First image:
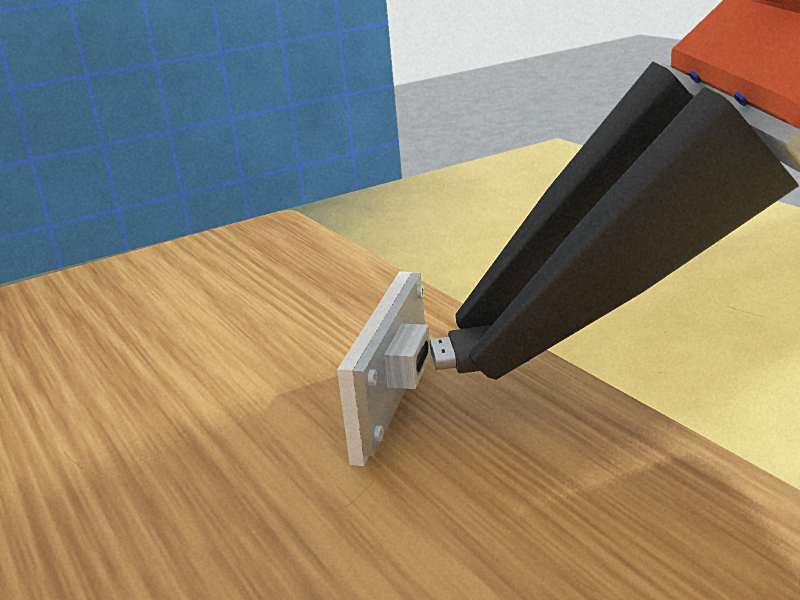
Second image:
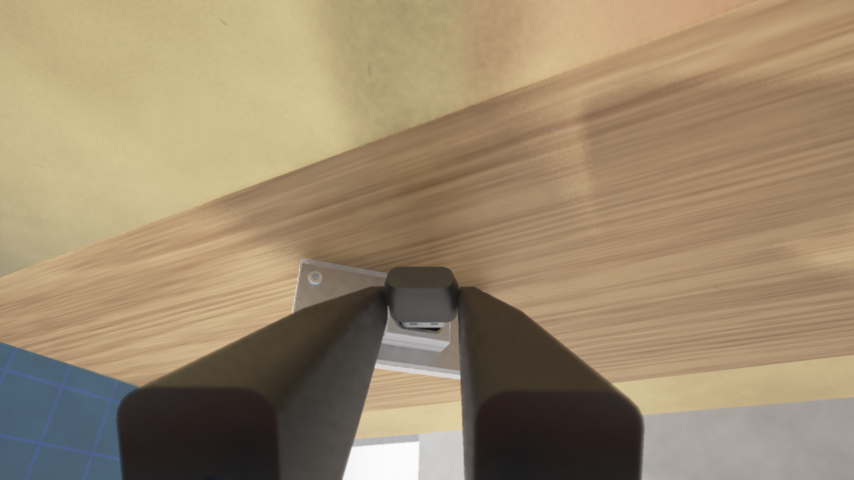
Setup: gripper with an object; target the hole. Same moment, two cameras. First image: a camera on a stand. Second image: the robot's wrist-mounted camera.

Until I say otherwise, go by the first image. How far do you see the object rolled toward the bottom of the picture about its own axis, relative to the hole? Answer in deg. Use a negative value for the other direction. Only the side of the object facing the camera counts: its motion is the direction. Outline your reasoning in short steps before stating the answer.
Across its tip, its midline runs from (432, 347) to (433, 361)
Matched to the hole, that would run from (432, 347) to (433, 361)
So it's rolled about 0°
So: 0
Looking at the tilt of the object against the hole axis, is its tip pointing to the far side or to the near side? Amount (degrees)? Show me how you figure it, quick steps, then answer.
If it were straight, the object would be seen about 77° from end-on
It's seen about 95° from end-on
Its back end leans 95 - 77 = 18° to the far side, so its tip points to the near side
So: 18 deg to the near side
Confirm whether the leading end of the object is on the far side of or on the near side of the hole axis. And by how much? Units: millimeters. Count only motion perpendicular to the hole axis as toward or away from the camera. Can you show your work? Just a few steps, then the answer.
The first image: tip at (432, 354), hole at (422, 356)
The second image: tip at (424, 320), hole at (419, 320)
Let g be the gap along the axis, d the offset away from the first image's camera, and s the offset downward in the first image
s ≈ -0.8 mm
In the first image it looks 3.5 mm out along the axis: 0.97 g + 0.24 d = 3.5
In the second image it looks 1.1 mm across the axis (right is positive): -1.0 d - 0.09 s = 1.1
Solving: g = 3.9 mm, d = -1.0 mm
So: 1.0 mm to the near side
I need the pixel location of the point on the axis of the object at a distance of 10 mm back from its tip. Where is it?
(460, 350)
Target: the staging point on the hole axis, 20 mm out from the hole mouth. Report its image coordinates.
(478, 359)
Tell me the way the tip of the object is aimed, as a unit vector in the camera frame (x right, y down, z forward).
[-0.99, 0.13, -0.06]
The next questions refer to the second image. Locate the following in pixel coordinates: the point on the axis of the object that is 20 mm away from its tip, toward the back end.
(422, 295)
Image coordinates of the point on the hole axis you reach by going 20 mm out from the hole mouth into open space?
(438, 298)
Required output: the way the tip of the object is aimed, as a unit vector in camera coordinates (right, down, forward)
[0.04, 0.52, 0.85]
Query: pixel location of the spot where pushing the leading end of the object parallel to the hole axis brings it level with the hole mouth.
(421, 324)
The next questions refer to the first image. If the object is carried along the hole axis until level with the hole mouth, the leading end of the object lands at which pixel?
(421, 353)
